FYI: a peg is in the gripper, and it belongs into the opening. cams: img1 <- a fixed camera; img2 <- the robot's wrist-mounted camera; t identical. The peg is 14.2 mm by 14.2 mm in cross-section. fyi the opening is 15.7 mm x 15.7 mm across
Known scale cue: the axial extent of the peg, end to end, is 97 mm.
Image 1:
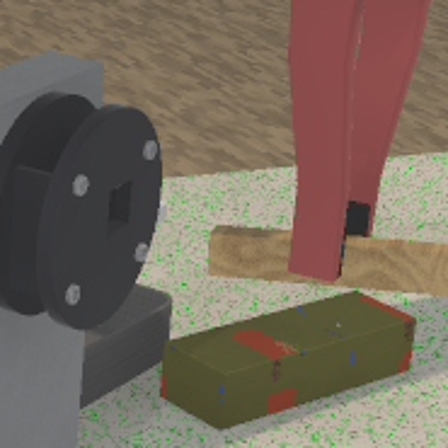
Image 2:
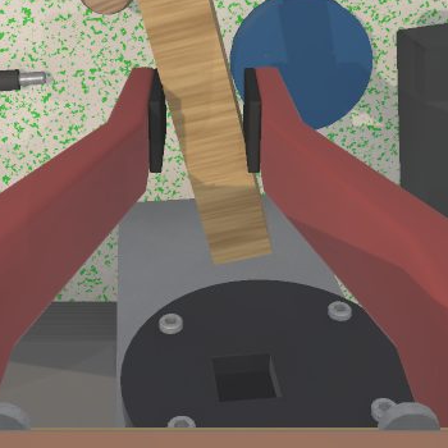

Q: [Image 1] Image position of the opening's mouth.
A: (120, 207)

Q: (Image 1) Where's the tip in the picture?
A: (212, 249)

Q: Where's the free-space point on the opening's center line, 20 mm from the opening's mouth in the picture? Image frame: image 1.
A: (172, 220)

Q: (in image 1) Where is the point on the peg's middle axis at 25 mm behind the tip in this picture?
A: (286, 256)

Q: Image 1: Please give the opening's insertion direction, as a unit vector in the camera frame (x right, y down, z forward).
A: [-0.91, -0.24, 0.34]

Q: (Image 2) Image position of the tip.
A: (241, 240)

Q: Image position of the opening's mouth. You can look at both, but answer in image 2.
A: (245, 375)

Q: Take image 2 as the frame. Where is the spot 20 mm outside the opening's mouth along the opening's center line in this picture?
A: (246, 309)

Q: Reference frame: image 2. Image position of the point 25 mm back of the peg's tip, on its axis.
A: (219, 156)

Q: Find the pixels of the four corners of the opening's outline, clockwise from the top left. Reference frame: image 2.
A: (211, 356), (270, 352), (282, 395), (219, 401)

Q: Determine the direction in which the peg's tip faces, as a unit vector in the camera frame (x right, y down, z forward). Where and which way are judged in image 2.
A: [0.23, 0.89, 0.39]

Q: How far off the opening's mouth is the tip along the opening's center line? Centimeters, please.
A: 3.5 cm

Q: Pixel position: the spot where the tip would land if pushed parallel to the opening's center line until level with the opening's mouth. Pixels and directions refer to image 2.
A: (240, 357)

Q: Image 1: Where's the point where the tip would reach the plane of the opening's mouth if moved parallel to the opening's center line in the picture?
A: (119, 225)

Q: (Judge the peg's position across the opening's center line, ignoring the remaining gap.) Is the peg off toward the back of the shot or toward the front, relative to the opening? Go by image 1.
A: Toward the back

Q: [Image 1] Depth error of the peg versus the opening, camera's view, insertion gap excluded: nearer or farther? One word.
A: farther

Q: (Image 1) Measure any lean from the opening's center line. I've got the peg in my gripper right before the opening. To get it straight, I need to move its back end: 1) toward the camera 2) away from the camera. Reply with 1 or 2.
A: 1

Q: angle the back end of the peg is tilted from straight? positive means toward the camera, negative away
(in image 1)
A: -11°

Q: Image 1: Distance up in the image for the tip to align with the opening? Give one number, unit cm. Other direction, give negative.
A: 0.6

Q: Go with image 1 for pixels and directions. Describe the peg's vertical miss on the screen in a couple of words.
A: Too far down

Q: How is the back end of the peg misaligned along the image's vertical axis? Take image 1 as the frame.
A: Tilted up

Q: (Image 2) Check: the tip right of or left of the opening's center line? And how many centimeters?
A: Left, 0.2 cm

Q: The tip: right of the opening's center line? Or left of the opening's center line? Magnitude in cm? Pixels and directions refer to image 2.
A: Left, 0.2 cm
